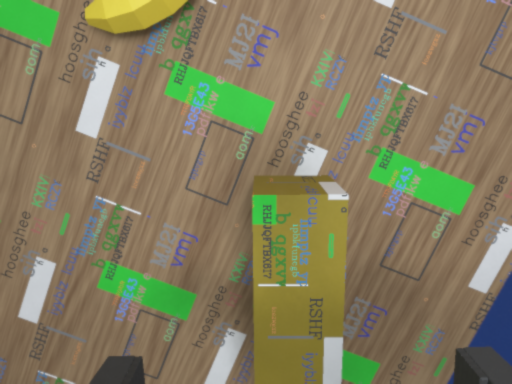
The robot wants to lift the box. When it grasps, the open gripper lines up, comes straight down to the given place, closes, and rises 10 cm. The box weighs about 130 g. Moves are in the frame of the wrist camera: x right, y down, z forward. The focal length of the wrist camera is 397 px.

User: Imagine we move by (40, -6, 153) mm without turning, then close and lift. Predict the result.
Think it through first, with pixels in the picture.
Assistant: Open fingertips: (258, 271) and (403, 267)
Their height above the table: 32 mm
Way in: a finger hits the box at (256, 284).
Answer: A finger hits the box on the way in.

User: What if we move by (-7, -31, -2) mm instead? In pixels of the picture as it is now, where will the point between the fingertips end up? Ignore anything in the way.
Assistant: (278, 285)

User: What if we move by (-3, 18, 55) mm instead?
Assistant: (279, 360)

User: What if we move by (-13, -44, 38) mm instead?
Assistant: (258, 235)

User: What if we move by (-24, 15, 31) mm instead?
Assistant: (233, 376)

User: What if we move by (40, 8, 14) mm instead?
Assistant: (400, 380)

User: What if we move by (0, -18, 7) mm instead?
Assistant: (296, 317)
